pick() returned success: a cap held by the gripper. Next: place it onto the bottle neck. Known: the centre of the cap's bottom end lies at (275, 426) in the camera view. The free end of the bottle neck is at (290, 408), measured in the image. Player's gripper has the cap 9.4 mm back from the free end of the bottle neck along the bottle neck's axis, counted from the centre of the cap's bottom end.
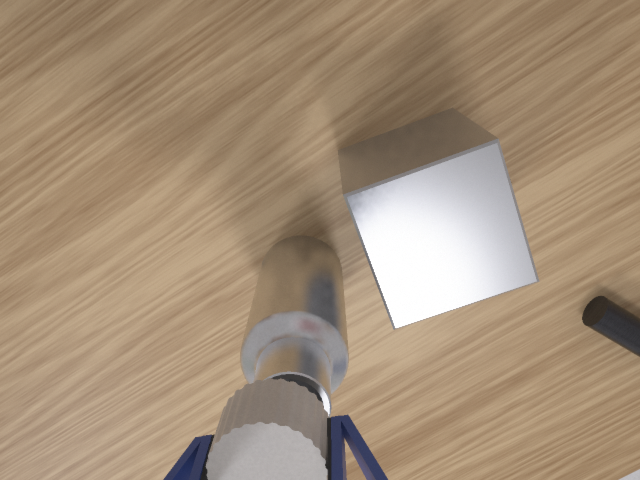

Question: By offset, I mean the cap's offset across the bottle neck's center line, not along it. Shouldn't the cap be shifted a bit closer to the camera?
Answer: No

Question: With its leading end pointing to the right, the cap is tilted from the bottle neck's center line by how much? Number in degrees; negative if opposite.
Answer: 2

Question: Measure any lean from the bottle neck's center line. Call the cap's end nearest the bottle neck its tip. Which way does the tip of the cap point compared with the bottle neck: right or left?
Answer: Right
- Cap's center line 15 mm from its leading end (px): (267, 470)
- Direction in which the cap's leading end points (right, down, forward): [0.04, -0.33, 0.94]
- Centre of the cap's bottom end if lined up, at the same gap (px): (288, 432)
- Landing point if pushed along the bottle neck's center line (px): (278, 402)
